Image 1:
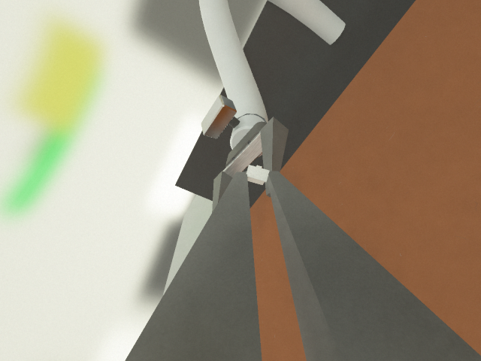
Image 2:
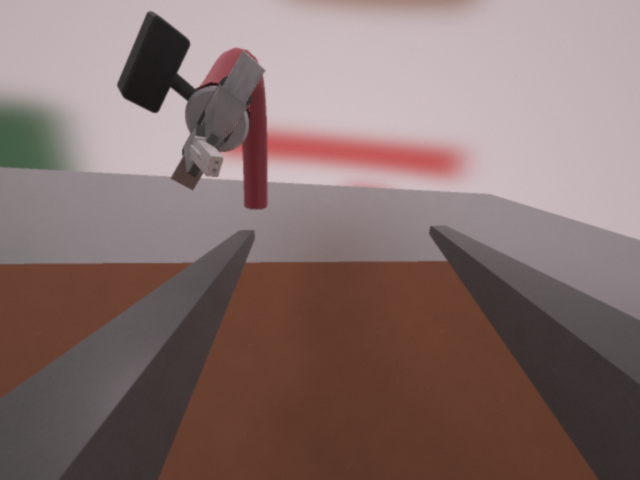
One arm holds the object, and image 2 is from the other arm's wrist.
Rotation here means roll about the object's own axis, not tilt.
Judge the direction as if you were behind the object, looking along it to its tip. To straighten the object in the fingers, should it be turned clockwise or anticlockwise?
Anticlockwise
